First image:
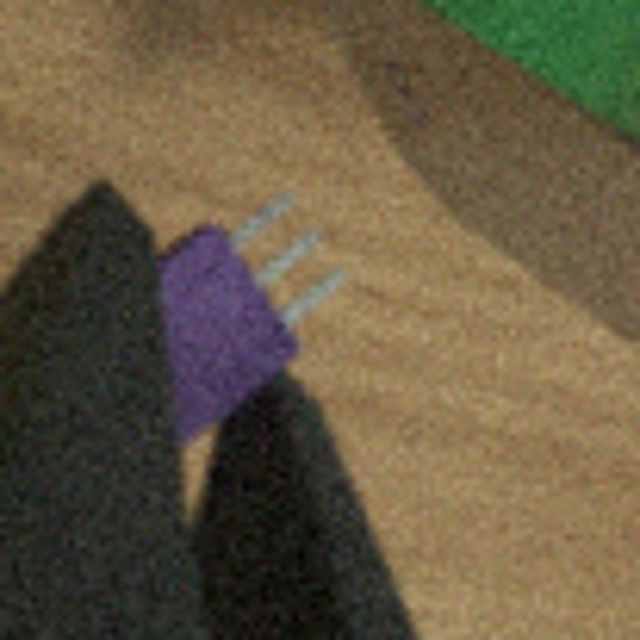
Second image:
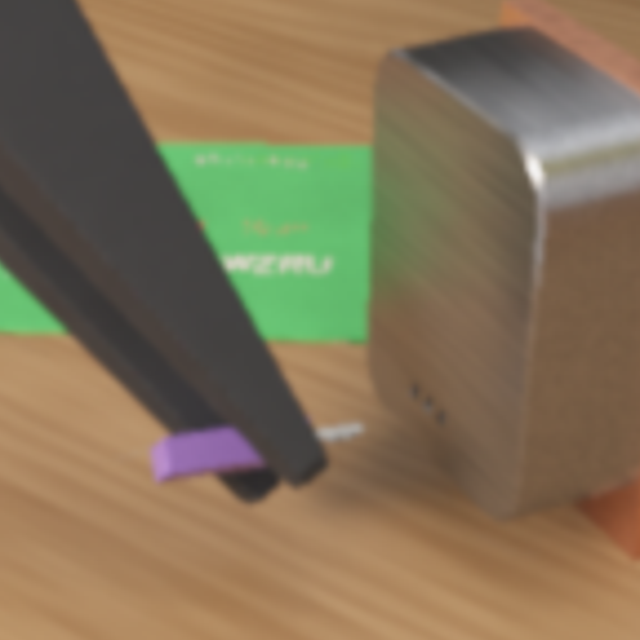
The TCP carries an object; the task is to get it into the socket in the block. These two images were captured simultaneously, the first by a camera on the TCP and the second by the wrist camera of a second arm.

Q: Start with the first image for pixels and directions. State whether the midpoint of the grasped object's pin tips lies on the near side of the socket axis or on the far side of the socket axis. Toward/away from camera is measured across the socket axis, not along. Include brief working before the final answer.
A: The first image: tip at (316, 234), socket at (405, 93)
The second image: tip at (354, 431), socket at (427, 402)
Let g be the gap along the axis, d the offset away from the first image's camera, and s the offset to the right in the first image
s ≈ 2.6 mm
In the first image it looks 12.3 mm out along the axis: 0.97 g + 0.24 d = 12.3
In the second image it looks 1.1 mm across the axis (down is positive): 0.96 d - 0.29 s = 1.1
Solving: g = 12.2 mm, d = 1.9 mm
Answer: far side

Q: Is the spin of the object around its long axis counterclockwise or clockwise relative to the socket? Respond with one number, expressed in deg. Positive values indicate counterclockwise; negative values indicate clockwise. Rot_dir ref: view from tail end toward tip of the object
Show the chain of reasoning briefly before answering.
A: Across its tip, its midline runs from (286, 190) to (345, 277)
Matched to the socket, that would run from (306, 199) to (325, 268)
So it's rolled about 40° counterclockwise
Answer: +40

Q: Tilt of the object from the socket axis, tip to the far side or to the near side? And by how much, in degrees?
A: 9 degrees to the far side

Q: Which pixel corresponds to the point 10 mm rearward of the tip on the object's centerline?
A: (215, 314)

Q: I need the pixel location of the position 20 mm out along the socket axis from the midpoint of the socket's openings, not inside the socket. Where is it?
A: (221, 282)

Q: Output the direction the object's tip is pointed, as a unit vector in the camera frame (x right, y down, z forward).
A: [0.75, -0.56, 0.35]

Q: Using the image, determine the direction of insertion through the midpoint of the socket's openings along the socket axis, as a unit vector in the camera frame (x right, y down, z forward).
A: [0.69, -0.69, 0.21]

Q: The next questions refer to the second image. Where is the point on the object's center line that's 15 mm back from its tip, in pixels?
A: (238, 449)

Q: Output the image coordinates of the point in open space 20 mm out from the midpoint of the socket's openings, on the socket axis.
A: (287, 440)

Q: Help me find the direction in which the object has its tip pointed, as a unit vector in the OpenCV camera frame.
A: [0.98, -0.16, 0.13]

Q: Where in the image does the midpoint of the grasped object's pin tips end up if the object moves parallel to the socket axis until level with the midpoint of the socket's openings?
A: (439, 408)

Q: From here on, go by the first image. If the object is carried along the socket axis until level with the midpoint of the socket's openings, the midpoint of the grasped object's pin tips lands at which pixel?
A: (425, 121)
